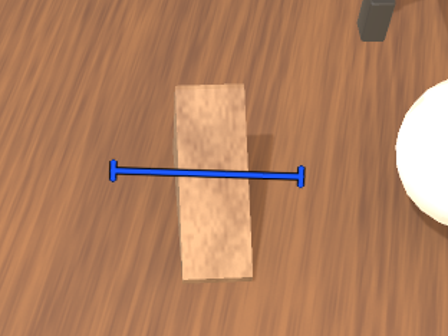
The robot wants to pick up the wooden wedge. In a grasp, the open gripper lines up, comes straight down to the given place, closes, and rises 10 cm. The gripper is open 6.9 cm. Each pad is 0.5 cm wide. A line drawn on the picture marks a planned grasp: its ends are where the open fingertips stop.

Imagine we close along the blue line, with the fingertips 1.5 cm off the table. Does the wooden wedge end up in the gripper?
Yes
